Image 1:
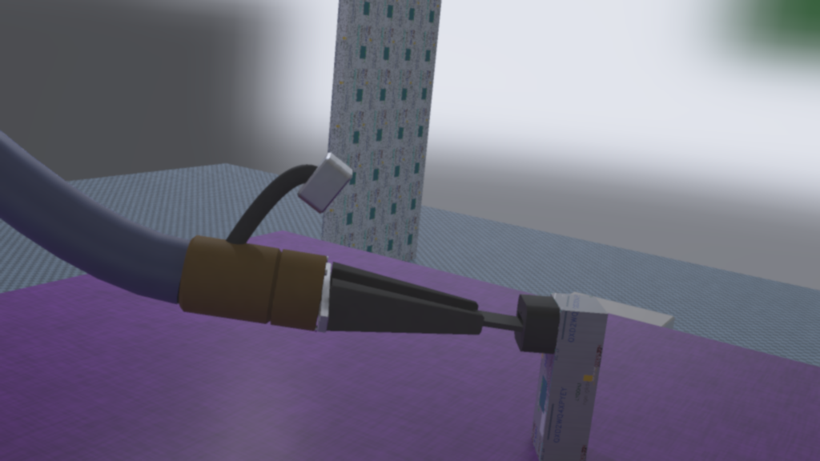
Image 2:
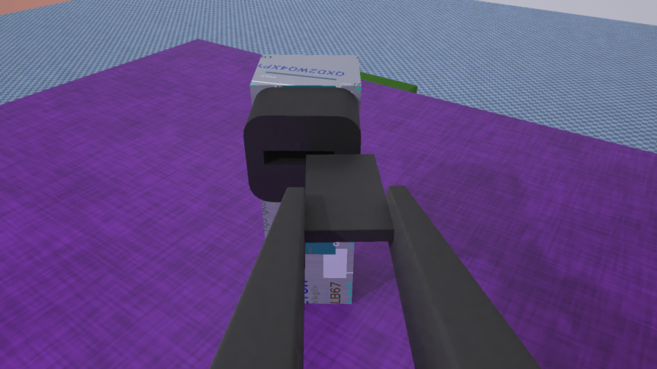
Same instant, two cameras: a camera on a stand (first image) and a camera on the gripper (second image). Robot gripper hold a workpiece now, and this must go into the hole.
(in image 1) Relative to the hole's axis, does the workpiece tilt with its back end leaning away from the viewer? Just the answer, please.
No
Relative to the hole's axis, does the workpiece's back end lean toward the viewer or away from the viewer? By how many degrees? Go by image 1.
4 degrees toward
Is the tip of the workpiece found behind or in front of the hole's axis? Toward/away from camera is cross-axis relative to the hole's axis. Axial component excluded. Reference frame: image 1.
In front
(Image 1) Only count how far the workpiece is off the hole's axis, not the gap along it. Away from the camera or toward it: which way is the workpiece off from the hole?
toward
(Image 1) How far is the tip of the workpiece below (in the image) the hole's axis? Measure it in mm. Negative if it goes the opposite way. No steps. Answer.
3.5
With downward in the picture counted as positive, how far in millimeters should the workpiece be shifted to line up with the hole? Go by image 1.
-3.5 mm
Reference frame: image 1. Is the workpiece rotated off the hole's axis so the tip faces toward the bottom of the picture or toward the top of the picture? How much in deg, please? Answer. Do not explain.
4 degrees down
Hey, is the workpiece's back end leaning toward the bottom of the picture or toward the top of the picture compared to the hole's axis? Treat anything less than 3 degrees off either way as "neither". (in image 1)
Up
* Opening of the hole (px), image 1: (520, 319)
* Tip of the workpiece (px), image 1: (519, 324)
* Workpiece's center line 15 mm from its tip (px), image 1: (500, 321)
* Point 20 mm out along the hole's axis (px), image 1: (495, 317)
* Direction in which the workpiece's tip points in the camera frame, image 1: [0.98, 0.16, 0.12]
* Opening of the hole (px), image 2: (299, 157)
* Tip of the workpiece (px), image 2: (340, 159)
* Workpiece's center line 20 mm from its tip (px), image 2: (343, 186)
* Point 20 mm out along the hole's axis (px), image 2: (295, 188)
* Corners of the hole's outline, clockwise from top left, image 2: (263, 150), (334, 151), (334, 165), (264, 164)
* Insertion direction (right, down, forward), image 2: [0.02, -0.57, 0.82]
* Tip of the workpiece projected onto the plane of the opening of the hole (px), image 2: (340, 155)
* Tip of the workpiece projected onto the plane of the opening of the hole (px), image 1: (523, 324)
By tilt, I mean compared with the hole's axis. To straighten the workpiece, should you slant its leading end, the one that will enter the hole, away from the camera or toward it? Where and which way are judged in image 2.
toward
